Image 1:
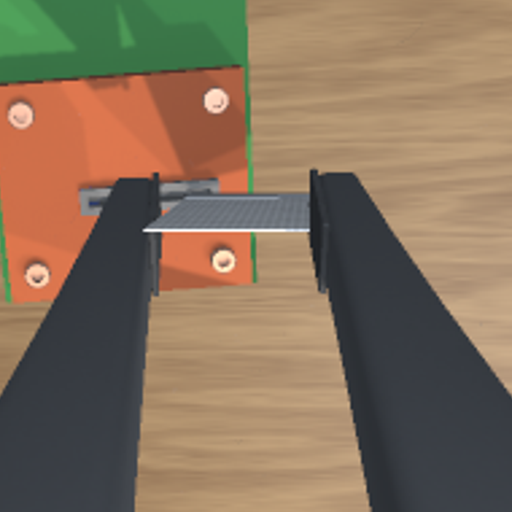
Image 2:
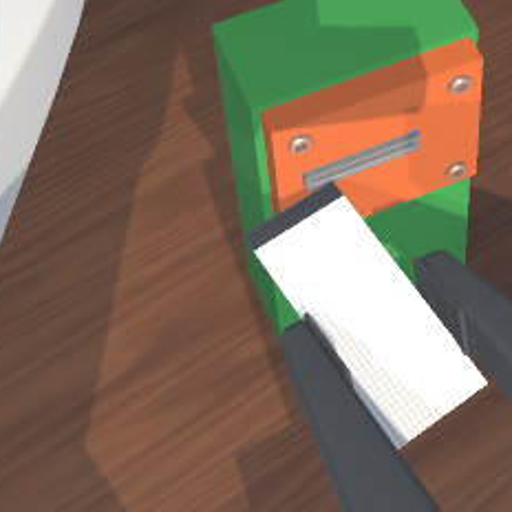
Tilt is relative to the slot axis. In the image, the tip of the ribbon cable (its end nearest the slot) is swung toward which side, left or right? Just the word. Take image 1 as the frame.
right

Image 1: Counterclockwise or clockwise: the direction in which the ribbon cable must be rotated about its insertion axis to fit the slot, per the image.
counterclockwise

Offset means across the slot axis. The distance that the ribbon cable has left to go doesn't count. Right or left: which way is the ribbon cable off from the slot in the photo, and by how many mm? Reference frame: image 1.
Right, 18.4 mm

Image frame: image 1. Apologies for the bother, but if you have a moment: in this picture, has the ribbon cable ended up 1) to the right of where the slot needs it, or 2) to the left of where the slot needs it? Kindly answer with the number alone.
1

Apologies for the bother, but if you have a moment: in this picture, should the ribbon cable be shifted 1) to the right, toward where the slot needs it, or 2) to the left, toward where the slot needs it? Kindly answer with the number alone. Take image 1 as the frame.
2

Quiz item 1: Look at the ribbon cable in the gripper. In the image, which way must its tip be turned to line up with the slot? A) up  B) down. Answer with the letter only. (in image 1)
A

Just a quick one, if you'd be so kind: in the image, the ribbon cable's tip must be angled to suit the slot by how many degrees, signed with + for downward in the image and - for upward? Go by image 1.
-7°

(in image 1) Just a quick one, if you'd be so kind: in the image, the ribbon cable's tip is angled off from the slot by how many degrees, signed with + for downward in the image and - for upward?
+7°

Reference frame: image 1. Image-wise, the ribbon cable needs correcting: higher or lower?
Lower
